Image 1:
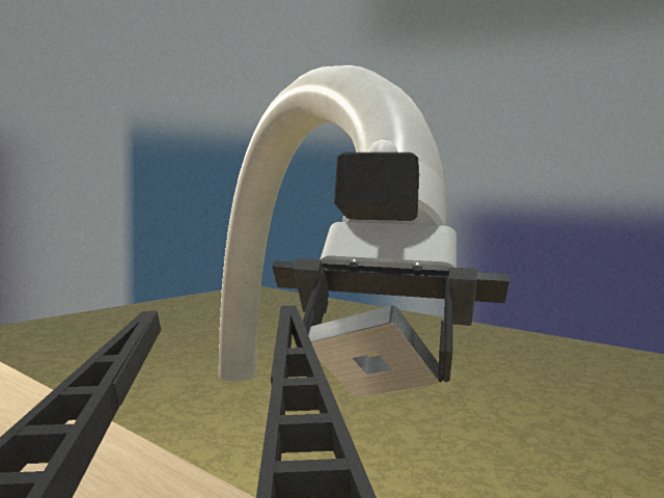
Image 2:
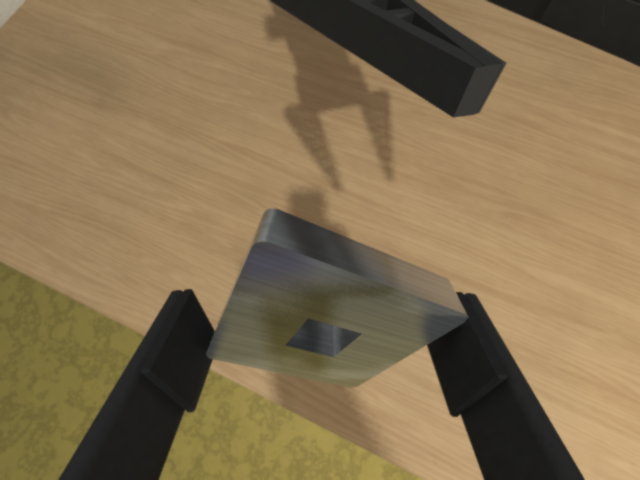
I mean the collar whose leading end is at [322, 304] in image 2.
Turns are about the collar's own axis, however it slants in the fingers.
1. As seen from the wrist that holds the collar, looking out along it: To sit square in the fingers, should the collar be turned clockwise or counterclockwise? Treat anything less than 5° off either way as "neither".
Counterclockwise

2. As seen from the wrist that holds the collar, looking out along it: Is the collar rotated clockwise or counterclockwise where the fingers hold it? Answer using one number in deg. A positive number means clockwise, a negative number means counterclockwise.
27

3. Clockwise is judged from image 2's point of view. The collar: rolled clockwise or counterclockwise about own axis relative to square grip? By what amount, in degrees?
27° clockwise

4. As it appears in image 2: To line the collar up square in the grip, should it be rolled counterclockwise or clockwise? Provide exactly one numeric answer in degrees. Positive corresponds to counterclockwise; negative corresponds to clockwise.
27
